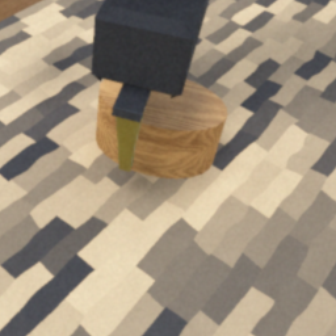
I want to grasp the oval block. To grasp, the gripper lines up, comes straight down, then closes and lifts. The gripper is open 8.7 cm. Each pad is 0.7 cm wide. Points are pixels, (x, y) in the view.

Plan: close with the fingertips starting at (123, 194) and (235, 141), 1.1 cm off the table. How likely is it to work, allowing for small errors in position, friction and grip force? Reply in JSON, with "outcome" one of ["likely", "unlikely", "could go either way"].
{"outcome": "unlikely"}
